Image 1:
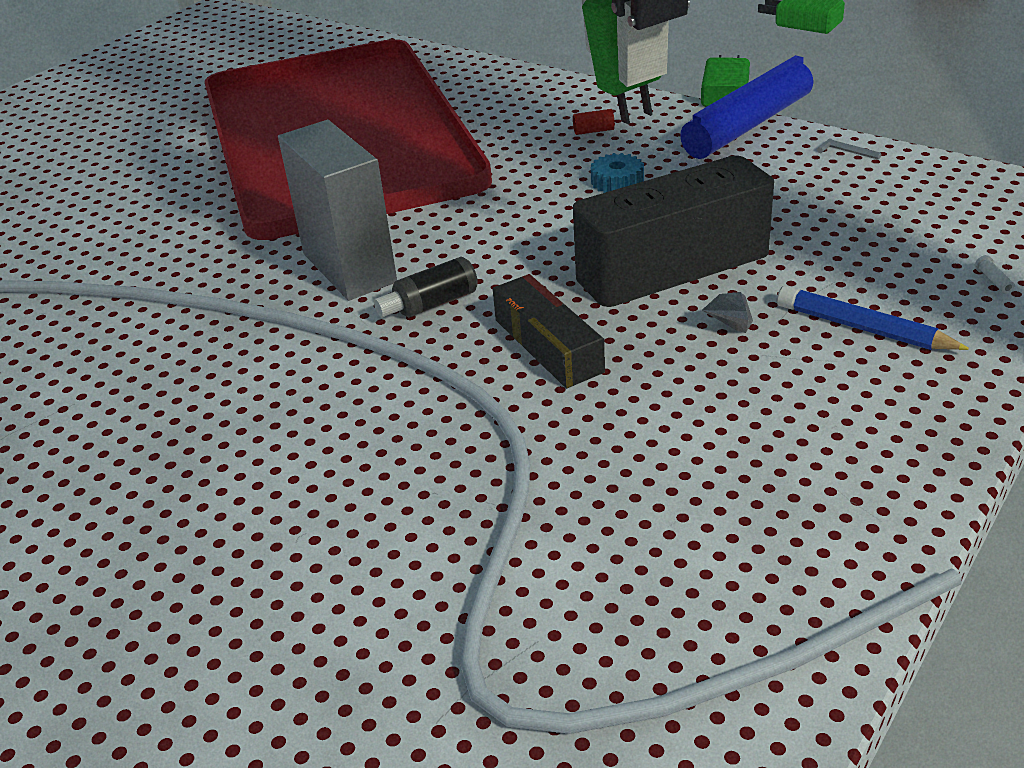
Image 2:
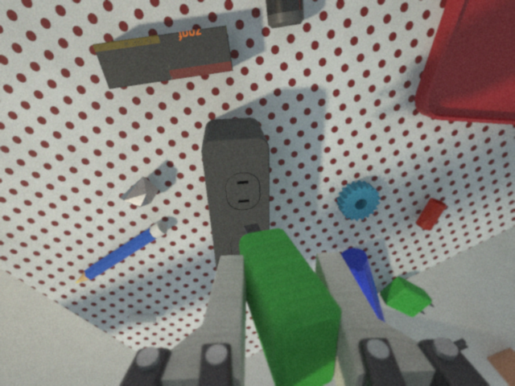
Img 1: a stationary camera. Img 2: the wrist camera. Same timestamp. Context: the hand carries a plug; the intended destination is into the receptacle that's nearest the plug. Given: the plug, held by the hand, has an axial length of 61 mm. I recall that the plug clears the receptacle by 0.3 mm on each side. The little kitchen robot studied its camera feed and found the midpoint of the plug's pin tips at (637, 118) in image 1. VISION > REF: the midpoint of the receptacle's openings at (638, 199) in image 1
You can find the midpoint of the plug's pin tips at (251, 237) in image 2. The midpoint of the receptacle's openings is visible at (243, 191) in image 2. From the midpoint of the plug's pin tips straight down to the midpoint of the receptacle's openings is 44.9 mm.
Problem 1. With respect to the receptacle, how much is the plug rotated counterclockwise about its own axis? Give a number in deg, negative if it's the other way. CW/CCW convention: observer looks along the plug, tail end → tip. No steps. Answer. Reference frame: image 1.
0
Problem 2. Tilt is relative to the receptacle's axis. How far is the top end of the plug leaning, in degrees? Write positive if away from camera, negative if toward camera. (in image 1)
+6°
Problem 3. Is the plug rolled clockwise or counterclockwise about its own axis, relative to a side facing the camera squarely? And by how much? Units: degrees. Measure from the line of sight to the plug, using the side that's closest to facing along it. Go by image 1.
25 deg counterclockwise
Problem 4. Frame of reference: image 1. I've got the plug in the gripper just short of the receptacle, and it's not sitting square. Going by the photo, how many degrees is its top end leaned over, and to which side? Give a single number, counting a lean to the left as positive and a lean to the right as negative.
9°
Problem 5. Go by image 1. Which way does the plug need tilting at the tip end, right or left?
Left
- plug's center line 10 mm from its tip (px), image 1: (633, 99)
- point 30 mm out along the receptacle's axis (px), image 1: (638, 146)
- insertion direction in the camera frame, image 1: [0.07, 0.78, 0.62]
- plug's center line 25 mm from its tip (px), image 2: (268, 272)
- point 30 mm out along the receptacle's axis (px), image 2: (247, 220)
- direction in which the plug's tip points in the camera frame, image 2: [-0.28, -0.38, 0.88]
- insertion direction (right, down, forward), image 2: [-0.12, -0.48, 0.87]
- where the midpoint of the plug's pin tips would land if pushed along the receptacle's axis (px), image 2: (243, 190)
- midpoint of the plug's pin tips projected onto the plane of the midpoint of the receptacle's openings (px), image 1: (637, 199)
